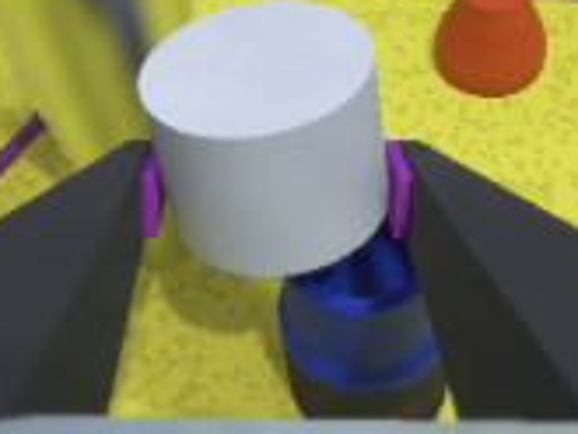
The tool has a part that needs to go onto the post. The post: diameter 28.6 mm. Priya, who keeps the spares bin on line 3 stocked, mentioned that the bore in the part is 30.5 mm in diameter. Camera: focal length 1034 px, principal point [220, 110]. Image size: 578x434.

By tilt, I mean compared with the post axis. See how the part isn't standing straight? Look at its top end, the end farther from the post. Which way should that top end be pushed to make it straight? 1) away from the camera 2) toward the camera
2
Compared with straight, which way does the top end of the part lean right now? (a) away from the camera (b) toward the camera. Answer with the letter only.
a
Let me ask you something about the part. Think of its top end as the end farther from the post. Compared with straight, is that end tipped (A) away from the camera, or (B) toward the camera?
A
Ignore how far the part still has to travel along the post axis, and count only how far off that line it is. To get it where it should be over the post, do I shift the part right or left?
right
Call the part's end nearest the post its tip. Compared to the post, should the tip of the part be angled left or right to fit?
Left.
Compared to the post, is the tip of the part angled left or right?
Right.
